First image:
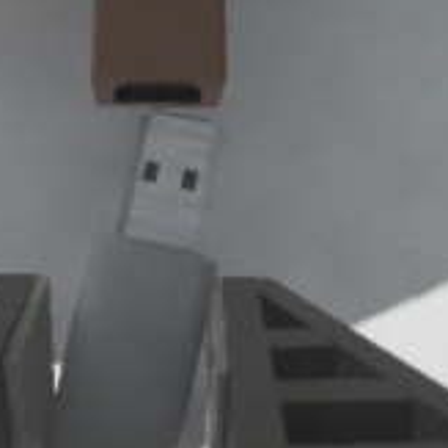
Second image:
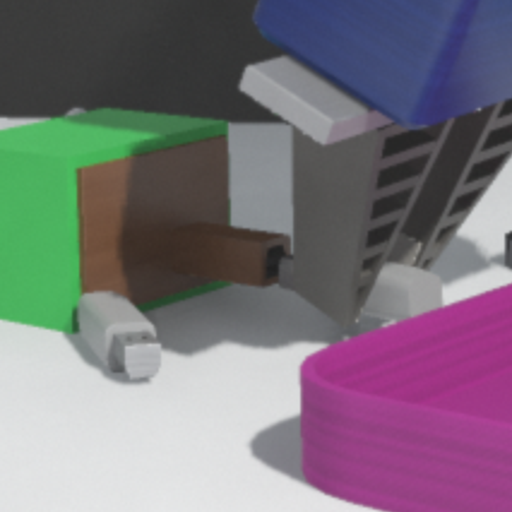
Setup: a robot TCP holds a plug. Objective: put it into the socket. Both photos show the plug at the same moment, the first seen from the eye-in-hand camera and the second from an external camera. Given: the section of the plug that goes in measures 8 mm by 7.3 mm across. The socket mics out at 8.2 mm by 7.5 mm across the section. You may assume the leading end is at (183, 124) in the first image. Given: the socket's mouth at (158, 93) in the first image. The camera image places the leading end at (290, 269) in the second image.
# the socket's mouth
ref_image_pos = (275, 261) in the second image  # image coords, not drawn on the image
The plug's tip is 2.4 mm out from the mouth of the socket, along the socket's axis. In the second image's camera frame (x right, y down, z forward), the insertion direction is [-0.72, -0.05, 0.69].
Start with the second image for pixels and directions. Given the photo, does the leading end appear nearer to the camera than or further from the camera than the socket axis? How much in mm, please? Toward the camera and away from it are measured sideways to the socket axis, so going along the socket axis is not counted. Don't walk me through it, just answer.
further, 2.9 mm
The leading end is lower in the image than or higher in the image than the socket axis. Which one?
lower
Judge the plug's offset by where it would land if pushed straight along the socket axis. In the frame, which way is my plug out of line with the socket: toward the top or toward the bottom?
bottom
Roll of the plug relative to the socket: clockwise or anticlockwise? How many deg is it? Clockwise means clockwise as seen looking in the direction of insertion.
anticlockwise, 3°
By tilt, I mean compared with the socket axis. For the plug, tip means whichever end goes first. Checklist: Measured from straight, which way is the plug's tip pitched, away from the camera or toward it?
The tip is pitched 11° away from the camera.
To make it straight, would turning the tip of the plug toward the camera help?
Yes
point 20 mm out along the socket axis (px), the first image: (155, 313)
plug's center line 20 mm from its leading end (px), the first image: (137, 335)
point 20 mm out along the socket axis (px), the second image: (344, 271)
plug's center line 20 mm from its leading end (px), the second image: (347, 281)
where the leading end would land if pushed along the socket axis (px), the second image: (282, 268)
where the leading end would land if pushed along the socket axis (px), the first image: (183, 99)
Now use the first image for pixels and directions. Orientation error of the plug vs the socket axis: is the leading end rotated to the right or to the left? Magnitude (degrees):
right, 11°
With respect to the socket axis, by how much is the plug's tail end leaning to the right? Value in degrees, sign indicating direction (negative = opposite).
-11
